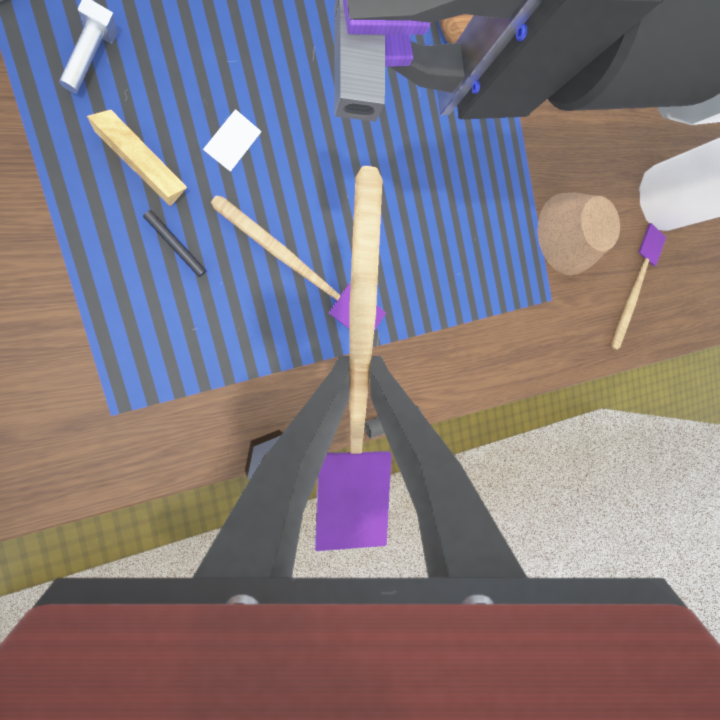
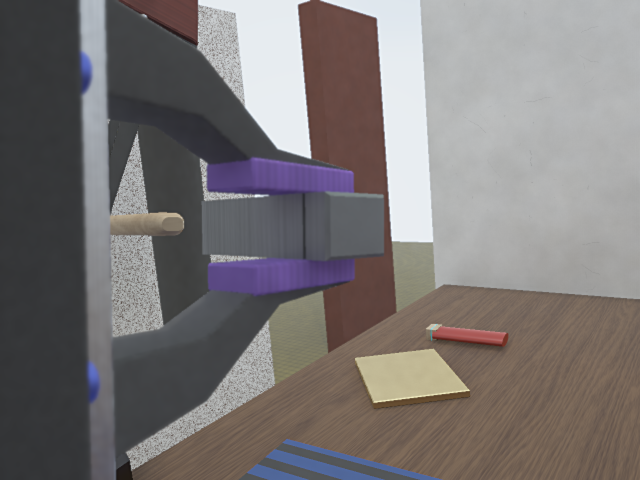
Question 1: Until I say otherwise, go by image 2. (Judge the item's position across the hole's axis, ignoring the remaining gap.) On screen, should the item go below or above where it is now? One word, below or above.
below
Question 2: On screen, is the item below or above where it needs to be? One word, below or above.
above
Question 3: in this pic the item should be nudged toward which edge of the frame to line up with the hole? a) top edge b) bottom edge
b
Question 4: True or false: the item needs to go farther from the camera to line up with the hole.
True
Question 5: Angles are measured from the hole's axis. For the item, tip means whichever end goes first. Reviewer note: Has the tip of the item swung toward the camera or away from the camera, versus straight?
The tip has swung 2.8° toward the camera.
